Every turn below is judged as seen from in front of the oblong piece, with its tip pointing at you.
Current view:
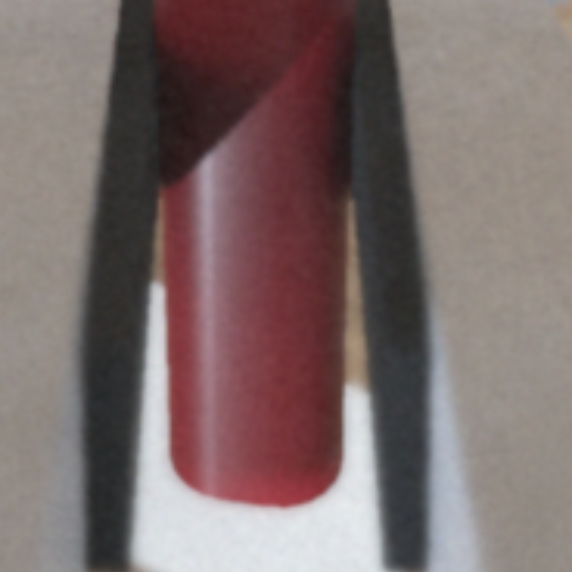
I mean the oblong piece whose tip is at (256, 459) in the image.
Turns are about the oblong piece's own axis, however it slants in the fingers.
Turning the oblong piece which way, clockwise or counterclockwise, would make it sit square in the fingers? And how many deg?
clockwise, 12°

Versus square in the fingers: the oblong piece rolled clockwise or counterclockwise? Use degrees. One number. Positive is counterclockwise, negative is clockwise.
12
